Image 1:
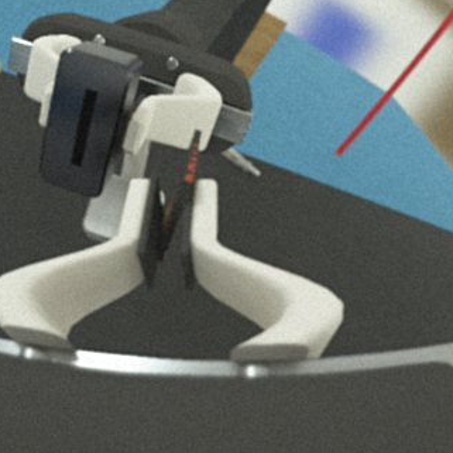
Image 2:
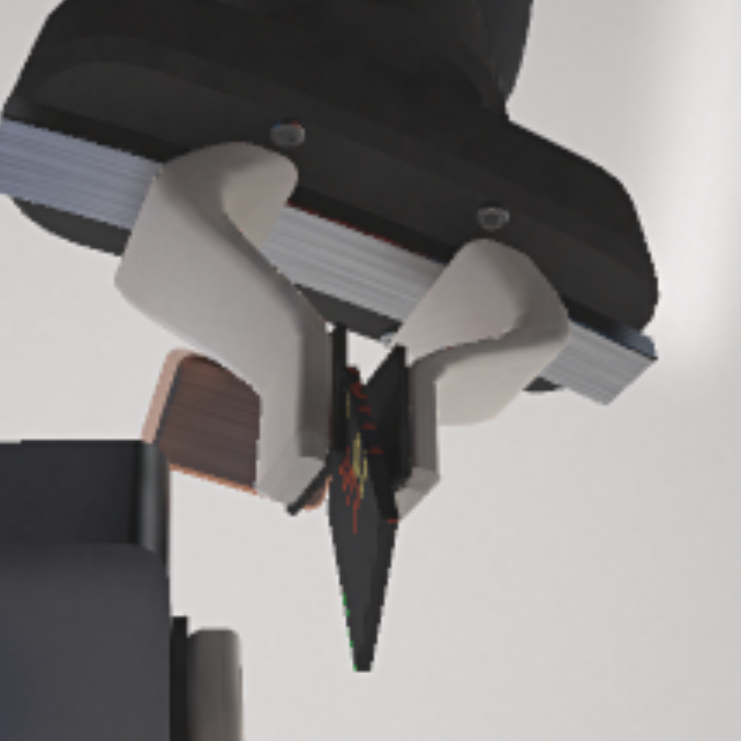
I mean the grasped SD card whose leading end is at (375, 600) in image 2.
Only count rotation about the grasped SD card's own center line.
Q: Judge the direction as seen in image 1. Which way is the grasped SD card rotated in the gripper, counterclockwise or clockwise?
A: clockwise

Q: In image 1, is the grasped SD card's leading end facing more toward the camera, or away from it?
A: away

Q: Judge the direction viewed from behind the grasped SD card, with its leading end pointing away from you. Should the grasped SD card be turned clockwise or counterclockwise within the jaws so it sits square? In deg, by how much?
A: 20° counterclockwise

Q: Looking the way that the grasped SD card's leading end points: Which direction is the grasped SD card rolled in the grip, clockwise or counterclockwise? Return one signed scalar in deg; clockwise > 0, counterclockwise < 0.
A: 20
